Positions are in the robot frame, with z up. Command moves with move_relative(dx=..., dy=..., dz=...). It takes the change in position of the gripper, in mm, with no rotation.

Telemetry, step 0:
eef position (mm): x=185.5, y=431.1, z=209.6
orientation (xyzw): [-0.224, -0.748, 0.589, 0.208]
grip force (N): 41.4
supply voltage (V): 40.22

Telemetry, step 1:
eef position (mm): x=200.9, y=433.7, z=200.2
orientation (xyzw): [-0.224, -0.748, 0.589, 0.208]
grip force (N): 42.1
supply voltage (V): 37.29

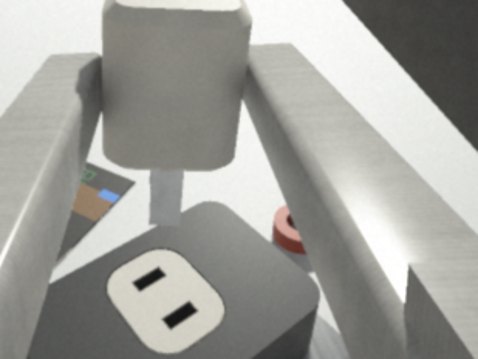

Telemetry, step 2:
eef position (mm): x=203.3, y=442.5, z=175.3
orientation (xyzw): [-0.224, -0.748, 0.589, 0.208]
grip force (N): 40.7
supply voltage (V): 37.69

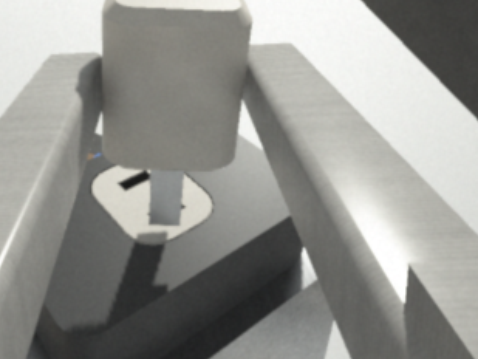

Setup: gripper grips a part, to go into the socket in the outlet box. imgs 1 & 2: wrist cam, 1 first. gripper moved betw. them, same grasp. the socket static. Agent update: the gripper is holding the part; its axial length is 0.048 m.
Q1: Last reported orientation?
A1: [-0.224, -0.748, 0.589, 0.208]
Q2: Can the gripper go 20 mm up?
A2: move_relative(dx=0.0, dy=0.0, dz=20.0)
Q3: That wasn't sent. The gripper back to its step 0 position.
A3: move_relative(dx=-17.8, dy=-11.4, dz=34.3)
